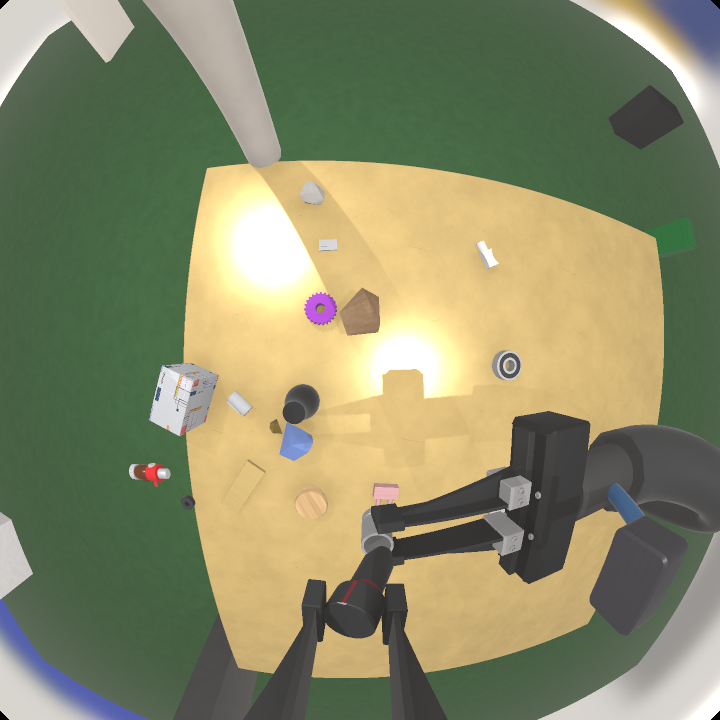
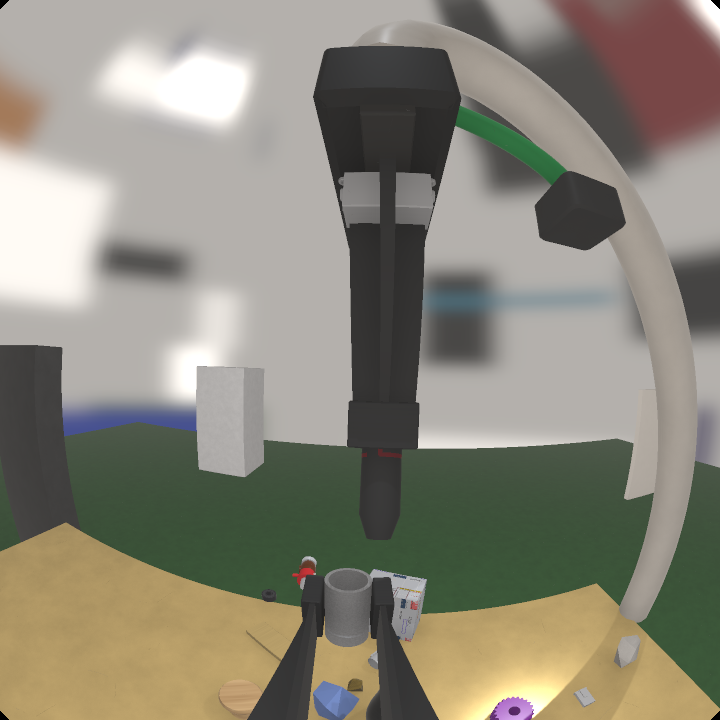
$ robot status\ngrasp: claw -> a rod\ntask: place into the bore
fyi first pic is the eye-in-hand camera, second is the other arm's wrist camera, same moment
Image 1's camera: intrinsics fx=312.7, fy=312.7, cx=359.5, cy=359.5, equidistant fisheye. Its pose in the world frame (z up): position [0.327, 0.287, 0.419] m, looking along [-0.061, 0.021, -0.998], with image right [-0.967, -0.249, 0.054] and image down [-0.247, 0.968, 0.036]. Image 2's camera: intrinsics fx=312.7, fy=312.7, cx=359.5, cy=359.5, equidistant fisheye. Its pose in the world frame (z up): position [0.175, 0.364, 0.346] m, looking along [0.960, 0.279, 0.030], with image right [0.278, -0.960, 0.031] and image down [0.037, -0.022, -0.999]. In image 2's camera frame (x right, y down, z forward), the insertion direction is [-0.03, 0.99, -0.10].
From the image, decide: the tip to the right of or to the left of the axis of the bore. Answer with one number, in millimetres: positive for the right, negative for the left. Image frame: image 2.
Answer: 11.2
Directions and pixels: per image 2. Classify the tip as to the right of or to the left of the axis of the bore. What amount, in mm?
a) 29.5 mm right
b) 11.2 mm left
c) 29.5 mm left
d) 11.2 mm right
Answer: d
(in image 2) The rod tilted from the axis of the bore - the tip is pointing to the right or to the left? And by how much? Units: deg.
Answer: 0 degrees
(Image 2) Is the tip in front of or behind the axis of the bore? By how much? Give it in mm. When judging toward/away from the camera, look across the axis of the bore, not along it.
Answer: In front, 2.1 mm
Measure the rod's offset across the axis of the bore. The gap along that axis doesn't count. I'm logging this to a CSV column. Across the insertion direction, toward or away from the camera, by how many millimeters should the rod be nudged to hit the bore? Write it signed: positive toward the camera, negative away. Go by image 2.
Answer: -2.1
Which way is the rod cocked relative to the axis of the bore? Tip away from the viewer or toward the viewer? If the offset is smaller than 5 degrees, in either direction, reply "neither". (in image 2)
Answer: Toward
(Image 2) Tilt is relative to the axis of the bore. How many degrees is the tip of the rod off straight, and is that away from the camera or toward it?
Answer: 17°, toward the camera
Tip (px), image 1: (383, 553)
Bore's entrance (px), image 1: (377, 545)
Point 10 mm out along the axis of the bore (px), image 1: (377, 555)
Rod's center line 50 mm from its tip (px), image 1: (350, 618)
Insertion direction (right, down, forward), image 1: [0.02, -0.03, 1.00]
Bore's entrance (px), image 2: (348, 579)
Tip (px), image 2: (378, 538)
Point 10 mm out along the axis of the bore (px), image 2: (348, 560)
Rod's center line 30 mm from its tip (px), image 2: (381, 463)
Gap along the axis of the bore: 22.3 mm
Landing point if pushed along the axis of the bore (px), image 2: (375, 583)
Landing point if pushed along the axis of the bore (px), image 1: (381, 531)
